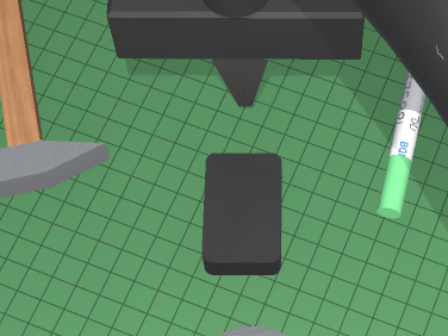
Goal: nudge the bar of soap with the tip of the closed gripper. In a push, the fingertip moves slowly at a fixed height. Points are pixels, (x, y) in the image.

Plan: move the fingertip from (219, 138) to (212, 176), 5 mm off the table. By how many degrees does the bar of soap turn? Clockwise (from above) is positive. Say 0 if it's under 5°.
-7
